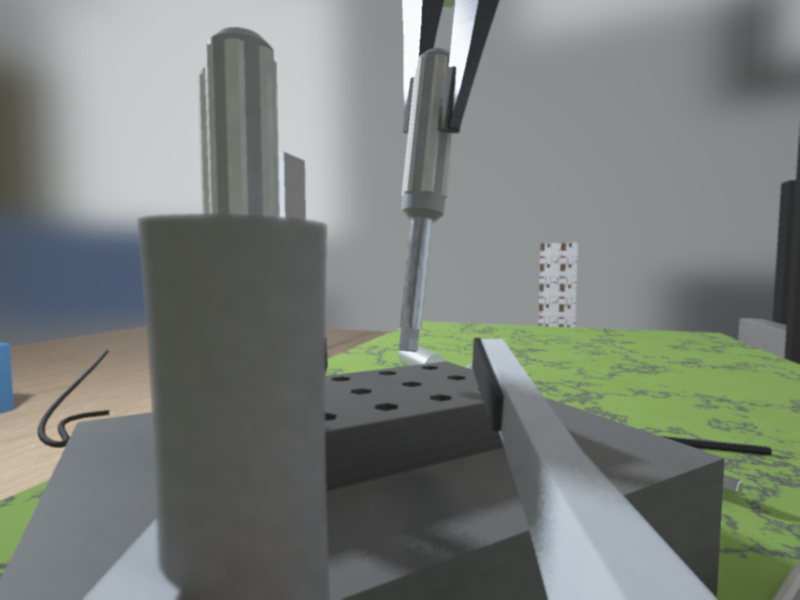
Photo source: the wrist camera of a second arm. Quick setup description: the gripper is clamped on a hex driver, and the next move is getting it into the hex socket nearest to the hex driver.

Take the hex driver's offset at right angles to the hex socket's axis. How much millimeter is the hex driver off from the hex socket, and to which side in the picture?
1.5 mm to the left
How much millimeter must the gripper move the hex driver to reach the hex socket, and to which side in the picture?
1.5 mm to the right
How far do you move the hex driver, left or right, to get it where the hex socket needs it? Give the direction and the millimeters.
1.5 mm right
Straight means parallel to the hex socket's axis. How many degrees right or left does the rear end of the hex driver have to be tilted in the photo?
6° left.
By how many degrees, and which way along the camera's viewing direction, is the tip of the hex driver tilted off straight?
7° toward the camera
